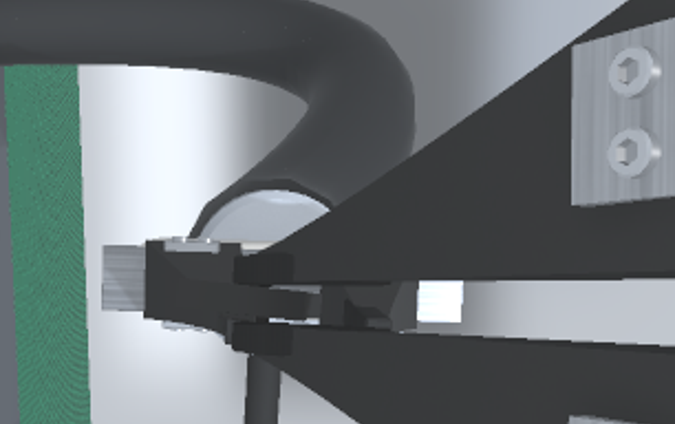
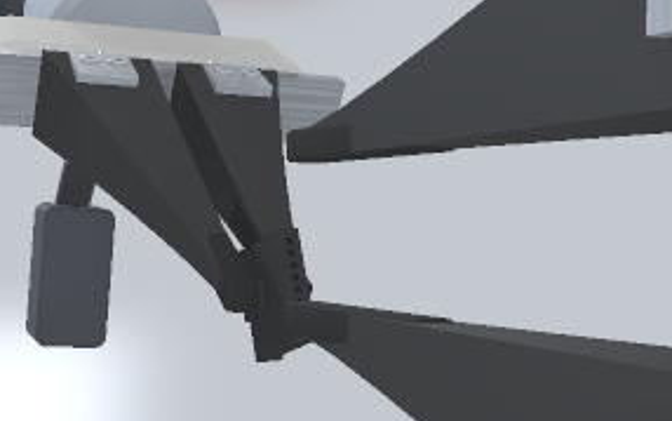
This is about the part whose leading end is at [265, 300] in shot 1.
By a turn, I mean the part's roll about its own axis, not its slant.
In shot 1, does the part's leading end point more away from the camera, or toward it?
Away

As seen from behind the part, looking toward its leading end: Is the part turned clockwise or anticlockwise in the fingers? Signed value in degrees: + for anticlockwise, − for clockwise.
-5
